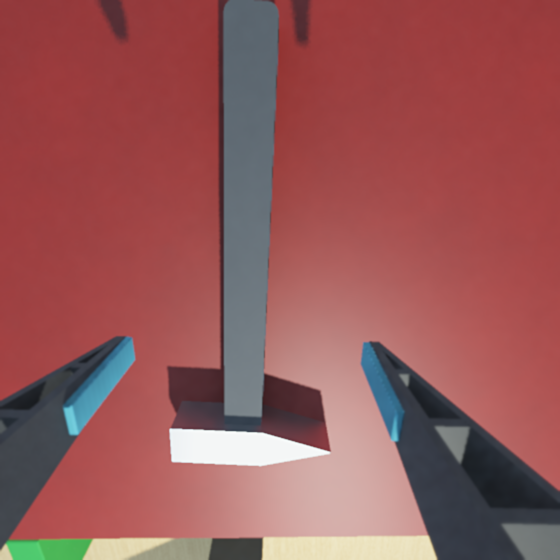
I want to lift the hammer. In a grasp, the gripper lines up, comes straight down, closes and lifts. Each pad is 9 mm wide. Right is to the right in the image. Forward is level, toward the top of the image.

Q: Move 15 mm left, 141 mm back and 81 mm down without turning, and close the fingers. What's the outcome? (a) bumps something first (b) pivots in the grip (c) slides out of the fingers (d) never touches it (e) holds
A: d
